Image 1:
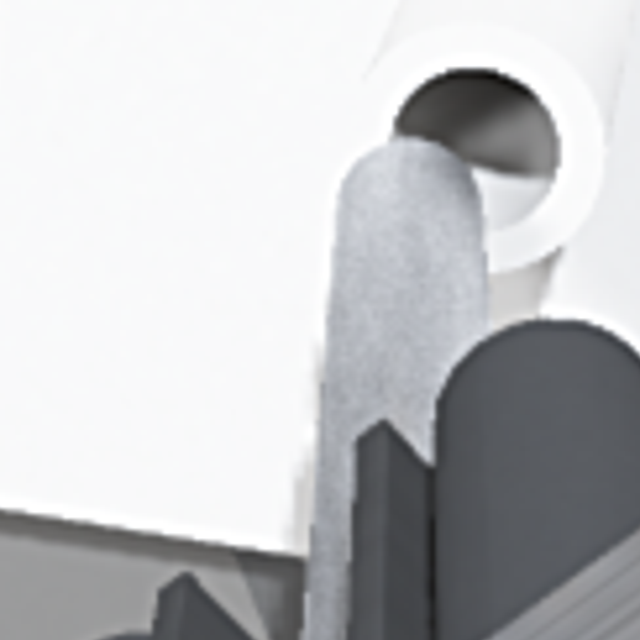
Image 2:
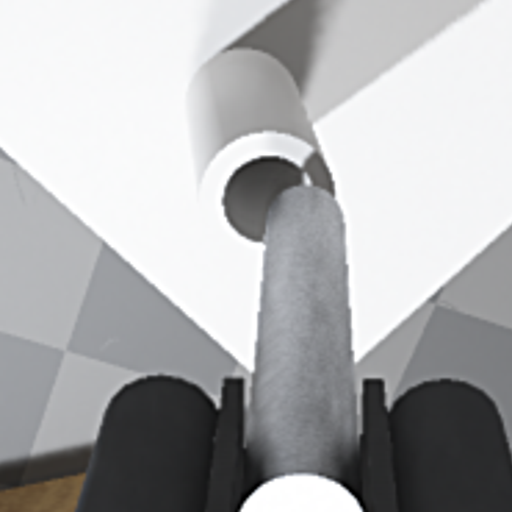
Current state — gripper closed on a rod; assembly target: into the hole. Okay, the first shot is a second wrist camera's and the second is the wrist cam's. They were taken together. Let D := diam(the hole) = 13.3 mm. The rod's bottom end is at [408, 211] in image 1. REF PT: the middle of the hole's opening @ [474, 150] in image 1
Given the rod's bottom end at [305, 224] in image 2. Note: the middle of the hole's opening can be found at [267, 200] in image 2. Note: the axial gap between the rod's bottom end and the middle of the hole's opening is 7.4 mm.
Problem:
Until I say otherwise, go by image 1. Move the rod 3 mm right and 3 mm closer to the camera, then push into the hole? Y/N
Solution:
No. Swing the rod's tail end 6.4 deg left and 4.4 deg farther from the camera, pivoting on its leading end. Then make that move, and slide it straight in.
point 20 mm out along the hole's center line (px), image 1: [443, 246]
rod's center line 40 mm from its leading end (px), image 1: [408, 420]
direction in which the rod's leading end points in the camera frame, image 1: [0.00, -0.47, 0.88]
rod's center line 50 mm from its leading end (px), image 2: [303, 366]
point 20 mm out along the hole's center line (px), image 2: [282, 253]
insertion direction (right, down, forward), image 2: [-0.12, -0.52, 0.85]
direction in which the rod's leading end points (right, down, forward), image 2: [0.00, -0.47, 0.88]
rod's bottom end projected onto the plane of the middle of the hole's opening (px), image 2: [299, 205]
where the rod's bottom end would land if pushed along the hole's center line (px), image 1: [421, 177]

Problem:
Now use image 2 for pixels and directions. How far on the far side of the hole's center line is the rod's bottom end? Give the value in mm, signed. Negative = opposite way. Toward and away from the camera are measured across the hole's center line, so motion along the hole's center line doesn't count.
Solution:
2

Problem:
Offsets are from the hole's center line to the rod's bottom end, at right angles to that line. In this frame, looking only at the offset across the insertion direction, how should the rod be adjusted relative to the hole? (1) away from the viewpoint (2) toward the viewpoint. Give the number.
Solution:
2
